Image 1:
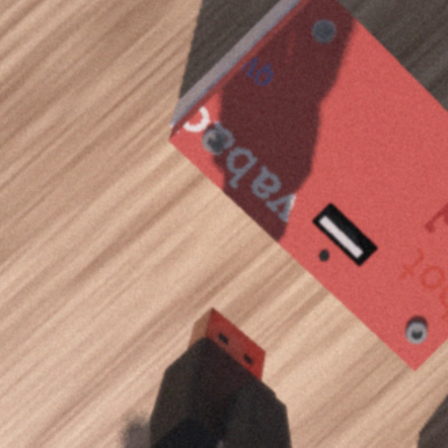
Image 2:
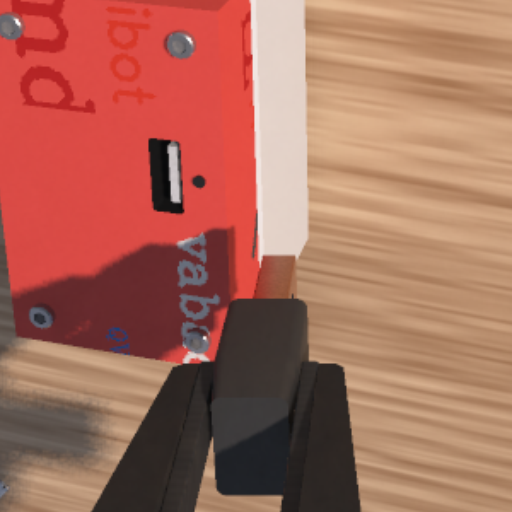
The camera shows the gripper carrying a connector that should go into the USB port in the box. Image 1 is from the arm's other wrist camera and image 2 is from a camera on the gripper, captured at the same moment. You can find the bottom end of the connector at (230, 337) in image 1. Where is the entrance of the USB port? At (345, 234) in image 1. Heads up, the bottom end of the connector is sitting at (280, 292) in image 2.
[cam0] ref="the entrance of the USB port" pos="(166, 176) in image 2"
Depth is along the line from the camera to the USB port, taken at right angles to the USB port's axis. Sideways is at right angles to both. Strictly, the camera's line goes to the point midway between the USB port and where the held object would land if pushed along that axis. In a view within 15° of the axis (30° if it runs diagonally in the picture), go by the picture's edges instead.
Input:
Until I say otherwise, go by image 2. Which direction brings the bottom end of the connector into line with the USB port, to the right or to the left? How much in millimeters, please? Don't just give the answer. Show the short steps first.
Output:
Tip at (280, 292), USB port at (166, 176)
Gap along the axis ≈ 15.0 mm
Pushed straight in, it lands at (312, 231)
Its miss has a component of 152.3 px to the right
Scale that way ≈ 6.7 px/mm
Offset = 152.3 / 6.7 = 22.7 mm
Final answer: left, 22.7 mm
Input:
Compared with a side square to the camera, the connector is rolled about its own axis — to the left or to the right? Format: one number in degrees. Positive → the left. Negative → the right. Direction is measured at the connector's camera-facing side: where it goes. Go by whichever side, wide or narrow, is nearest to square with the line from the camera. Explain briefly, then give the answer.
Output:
Across its tip, its midline runs from (264, 292) to (297, 292)
Square to the camera, that would run from (264, 289) to (296, 295)
So it's rolled about 11° to the left
Final answer: 11
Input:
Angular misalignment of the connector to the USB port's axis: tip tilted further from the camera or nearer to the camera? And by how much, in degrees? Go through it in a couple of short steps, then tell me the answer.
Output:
Tip at (280, 292)
20 mm back along its center line: (262, 390)
If it were straight, that would be at (228, 393)
The difference has a component of 17.8 px nearer to the camera
At about 6.4 px/mm, that's 17.8 / 6.4 = 2.8 mm
Its tail end leans asin(2.8 / 20) = 8° that way, so its tip points further from the camera
Final answer: further, 8°
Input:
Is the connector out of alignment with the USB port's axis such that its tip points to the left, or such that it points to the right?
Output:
left
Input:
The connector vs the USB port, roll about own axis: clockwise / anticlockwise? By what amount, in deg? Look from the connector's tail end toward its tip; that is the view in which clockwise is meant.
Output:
anticlockwise, 1°
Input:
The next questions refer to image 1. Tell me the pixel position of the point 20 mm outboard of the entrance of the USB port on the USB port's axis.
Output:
(360, 273)
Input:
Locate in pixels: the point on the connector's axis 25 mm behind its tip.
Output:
(208, 441)
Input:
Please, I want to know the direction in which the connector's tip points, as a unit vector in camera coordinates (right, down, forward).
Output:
[0.00, -0.29, 0.96]
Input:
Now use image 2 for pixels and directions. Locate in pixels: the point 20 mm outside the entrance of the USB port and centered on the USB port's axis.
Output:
(105, 253)
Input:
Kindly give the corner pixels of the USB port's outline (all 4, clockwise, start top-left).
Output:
(147, 137), (179, 141), (184, 214), (152, 210)
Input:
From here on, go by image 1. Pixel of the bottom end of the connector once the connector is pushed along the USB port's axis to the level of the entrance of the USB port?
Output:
(230, 302)
